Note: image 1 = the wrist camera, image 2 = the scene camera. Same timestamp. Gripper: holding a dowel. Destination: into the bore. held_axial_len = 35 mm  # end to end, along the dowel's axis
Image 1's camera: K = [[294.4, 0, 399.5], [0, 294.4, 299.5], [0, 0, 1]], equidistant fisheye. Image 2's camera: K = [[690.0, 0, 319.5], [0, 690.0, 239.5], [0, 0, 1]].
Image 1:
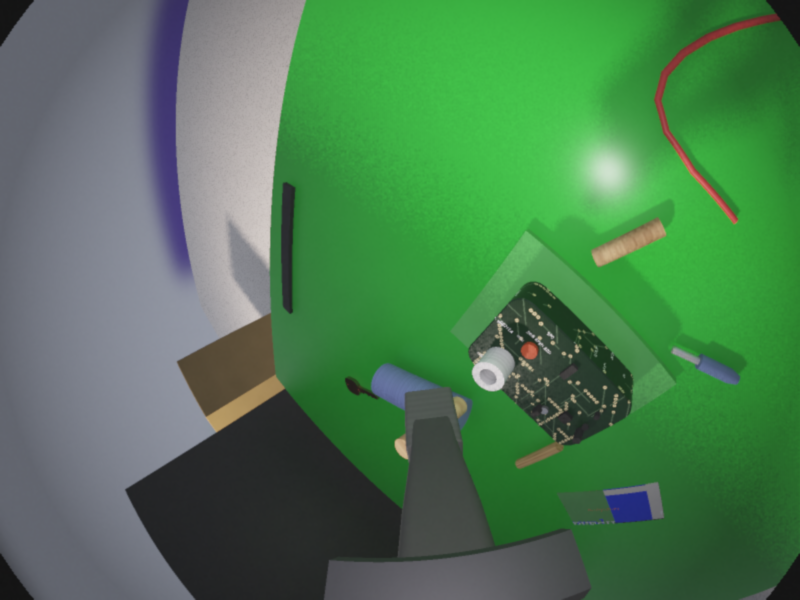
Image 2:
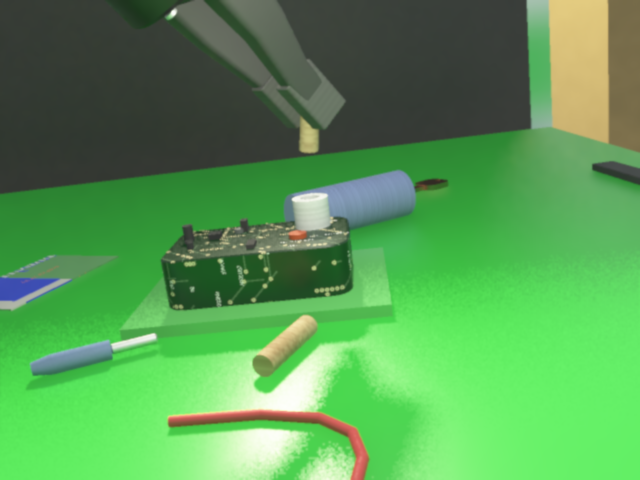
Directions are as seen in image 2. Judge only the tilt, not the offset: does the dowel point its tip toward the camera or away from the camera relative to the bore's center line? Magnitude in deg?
Away, 9°
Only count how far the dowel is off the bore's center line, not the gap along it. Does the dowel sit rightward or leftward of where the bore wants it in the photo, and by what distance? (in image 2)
Rightward, 2.3 mm
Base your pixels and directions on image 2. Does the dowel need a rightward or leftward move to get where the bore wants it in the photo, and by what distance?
Leftward, 2.3 mm
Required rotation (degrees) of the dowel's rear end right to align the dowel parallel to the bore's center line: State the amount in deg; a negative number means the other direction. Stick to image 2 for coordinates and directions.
-8
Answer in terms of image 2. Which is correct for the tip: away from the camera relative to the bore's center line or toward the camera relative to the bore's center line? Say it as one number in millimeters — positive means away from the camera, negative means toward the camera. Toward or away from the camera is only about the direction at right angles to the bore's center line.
3.0
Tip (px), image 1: (458, 405)
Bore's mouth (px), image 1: (487, 376)
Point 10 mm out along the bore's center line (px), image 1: (478, 389)
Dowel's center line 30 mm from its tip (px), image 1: (413, 441)
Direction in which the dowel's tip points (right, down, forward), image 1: [0.67, -0.19, 0.72]
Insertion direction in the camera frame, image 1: [0.63, -0.39, 0.67]
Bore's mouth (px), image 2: (309, 197)
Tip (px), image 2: (308, 150)
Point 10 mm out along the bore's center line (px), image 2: (307, 176)
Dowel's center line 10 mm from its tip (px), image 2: (309, 128)
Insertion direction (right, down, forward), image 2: [0.12, 0.96, 0.26]
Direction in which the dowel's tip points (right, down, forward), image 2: [-0.02, 0.91, 0.41]
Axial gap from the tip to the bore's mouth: 21.4 mm
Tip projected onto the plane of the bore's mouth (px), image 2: (314, 195)
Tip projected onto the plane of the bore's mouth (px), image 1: (481, 377)
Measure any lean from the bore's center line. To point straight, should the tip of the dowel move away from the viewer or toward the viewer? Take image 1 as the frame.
toward
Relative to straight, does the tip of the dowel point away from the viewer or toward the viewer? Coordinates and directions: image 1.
away
